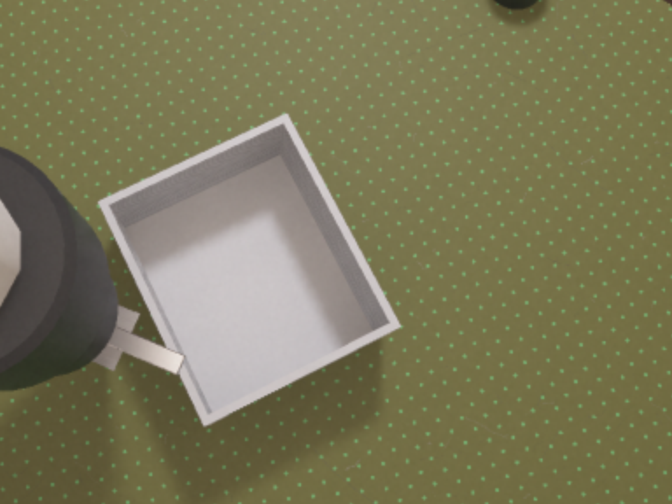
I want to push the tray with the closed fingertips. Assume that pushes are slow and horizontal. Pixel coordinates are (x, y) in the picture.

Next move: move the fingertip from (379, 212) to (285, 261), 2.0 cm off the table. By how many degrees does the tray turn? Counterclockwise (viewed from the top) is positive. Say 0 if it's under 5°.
0
